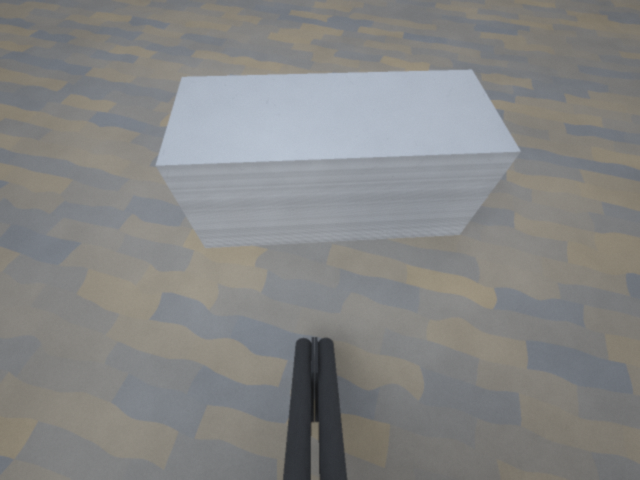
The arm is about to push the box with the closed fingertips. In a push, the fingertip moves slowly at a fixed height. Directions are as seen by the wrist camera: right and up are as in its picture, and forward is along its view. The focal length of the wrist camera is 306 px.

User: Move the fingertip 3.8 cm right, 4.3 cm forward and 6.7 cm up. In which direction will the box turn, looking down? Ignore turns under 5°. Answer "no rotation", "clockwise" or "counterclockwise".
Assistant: counterclockwise

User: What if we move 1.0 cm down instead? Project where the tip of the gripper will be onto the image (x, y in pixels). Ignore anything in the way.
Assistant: [314, 386]

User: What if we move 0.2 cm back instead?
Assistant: [314, 362]
